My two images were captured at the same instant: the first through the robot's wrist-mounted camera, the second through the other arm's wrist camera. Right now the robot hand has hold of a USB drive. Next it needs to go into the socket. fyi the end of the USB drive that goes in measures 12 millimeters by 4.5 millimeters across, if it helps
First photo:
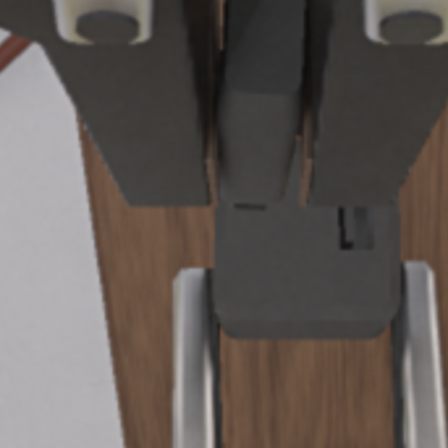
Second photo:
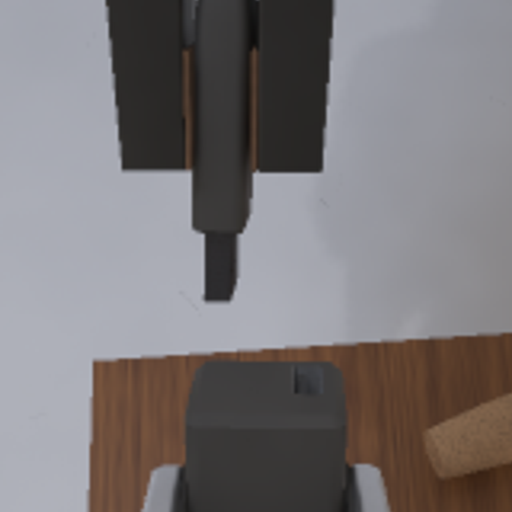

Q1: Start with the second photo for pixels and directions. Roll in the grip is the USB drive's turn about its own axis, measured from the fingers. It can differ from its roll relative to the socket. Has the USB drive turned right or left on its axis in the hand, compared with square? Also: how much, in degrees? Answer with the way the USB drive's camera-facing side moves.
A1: Left, 3 deg
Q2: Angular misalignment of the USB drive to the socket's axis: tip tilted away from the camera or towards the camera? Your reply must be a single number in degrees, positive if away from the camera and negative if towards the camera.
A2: 0
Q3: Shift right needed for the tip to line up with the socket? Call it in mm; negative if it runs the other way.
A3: 15.0
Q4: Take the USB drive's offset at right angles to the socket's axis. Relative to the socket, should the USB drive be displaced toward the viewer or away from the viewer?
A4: Toward the viewer
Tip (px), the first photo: (251, 166)
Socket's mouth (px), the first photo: (356, 207)
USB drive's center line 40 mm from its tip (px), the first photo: (262, 57)
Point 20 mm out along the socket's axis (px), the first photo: (367, 171)
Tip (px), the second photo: (221, 292)
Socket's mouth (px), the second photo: (307, 380)
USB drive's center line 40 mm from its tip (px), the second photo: (226, 40)
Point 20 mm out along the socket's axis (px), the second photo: (309, 269)
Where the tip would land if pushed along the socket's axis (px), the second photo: (222, 375)
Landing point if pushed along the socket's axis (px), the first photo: (252, 194)
